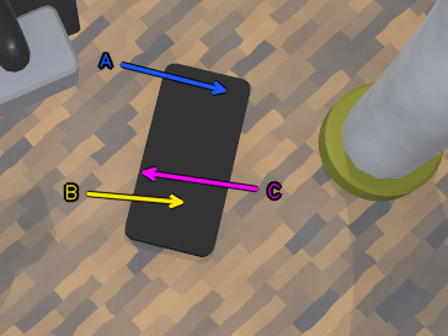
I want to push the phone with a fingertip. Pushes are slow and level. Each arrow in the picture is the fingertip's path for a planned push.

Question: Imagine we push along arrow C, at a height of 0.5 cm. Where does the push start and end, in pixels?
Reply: From (256, 188) to (144, 172)

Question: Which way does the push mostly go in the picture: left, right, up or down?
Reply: left

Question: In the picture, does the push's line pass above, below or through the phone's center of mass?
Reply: Below it

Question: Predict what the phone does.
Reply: It slides, and turns clockwise by about 45° (seen from above).
